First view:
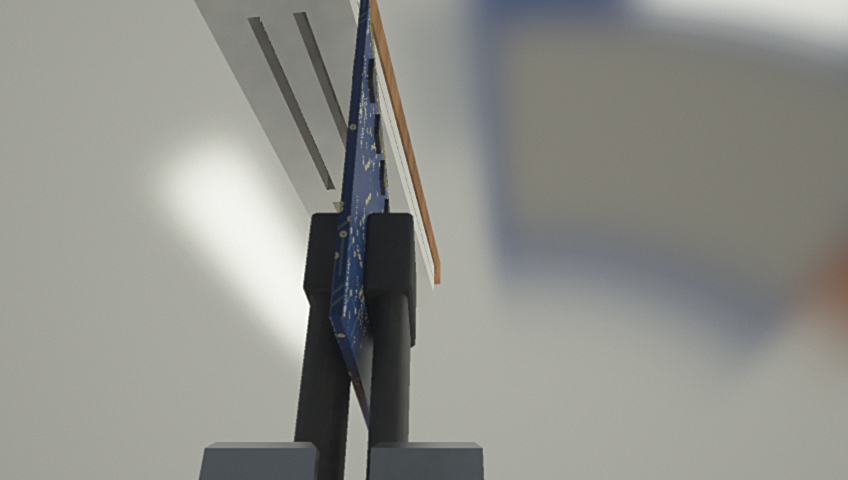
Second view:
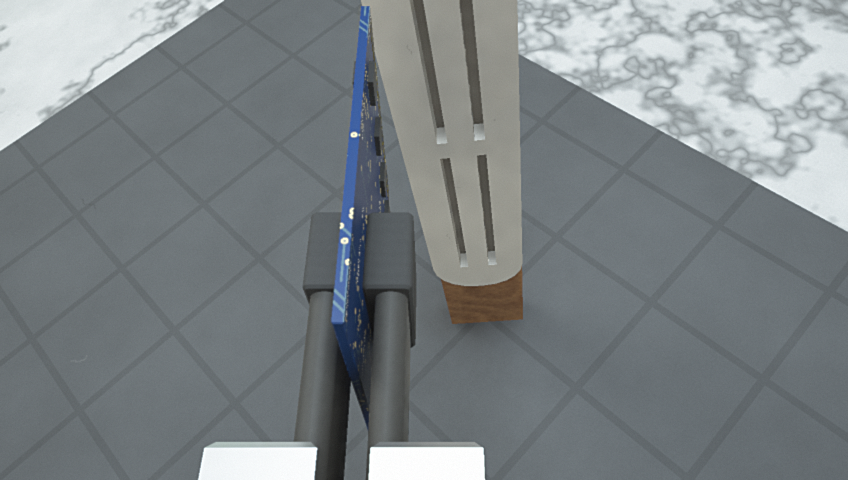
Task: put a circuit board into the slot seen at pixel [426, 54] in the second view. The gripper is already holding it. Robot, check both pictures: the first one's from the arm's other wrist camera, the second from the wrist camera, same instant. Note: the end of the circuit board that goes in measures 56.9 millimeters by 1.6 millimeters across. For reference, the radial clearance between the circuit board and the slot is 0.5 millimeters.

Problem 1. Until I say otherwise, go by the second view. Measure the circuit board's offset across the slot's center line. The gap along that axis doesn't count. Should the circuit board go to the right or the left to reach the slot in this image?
The right
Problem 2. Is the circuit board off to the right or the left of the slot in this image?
The left
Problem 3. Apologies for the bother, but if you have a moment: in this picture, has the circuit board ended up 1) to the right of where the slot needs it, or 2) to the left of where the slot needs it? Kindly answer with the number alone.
2
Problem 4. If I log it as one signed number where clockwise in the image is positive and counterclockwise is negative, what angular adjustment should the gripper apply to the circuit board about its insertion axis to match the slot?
-8°
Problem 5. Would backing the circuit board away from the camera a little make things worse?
Yes
